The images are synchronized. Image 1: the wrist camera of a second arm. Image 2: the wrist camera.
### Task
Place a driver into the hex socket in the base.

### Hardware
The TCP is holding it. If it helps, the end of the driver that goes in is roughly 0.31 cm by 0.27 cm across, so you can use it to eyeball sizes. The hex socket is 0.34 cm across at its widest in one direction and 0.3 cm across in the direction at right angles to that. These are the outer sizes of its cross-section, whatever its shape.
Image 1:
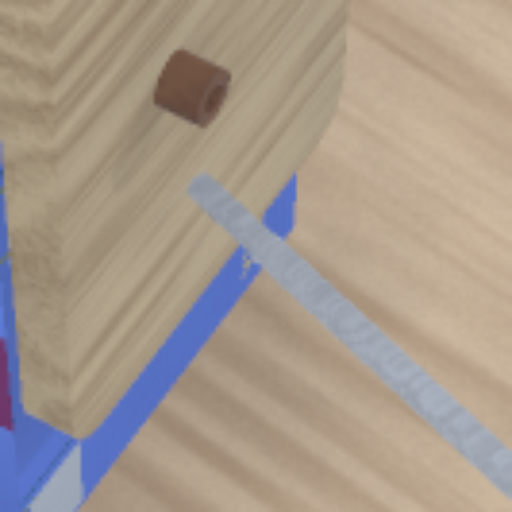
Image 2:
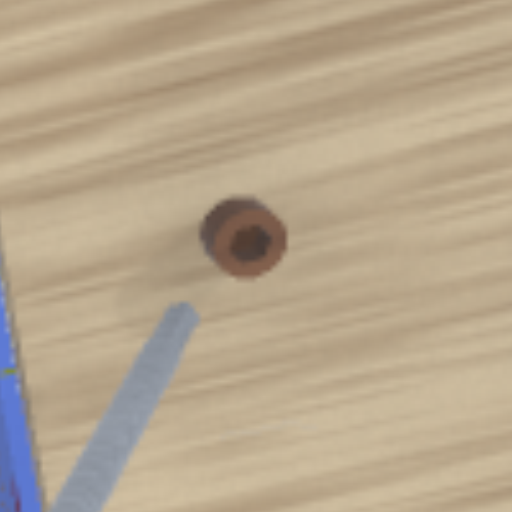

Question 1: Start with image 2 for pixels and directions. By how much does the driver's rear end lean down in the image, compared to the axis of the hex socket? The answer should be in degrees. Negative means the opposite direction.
2
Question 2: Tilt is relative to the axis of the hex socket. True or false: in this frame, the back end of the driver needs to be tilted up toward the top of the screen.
True
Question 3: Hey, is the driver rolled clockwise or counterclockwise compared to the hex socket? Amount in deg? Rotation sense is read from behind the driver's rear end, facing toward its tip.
Can't tell exactly from this view: somewhere between 28° clockwise and 5° counterclockwise. A closer look or another angle would help.
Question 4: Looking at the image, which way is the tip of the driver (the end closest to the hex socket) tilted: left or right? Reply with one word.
right
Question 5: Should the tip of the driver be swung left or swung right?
It should be swung left.
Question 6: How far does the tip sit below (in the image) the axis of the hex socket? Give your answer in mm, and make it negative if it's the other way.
5.8
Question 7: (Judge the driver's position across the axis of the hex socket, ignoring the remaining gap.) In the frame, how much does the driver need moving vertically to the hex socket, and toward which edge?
5.8 mm, toward the top edge
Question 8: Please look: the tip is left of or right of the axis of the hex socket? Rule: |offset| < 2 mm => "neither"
left
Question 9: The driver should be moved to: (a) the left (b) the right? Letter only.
b
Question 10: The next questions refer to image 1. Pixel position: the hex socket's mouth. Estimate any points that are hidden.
[213, 98]
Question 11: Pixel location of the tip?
[197, 184]
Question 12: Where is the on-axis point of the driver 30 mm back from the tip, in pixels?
[408, 380]
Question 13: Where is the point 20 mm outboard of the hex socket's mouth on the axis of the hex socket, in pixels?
[402, 187]
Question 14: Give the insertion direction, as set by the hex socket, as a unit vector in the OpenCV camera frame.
[-0.85, -0.45, 0.29]
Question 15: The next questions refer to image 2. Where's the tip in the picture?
[181, 318]
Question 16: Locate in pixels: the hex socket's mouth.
[250, 244]
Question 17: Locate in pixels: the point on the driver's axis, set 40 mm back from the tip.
[90, 482]
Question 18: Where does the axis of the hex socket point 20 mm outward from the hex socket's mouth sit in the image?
[317, 311]
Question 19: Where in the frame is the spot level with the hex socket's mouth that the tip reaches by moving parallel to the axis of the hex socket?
[174, 310]
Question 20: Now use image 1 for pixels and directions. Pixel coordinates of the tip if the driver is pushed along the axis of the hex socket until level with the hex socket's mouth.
[176, 174]
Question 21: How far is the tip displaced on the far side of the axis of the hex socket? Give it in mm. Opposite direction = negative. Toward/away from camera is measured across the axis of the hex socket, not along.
-0.6
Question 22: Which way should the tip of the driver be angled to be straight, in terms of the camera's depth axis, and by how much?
Toward the camera, 15°
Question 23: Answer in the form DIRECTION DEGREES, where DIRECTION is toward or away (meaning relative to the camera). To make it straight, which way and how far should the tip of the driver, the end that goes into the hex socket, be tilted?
toward 15
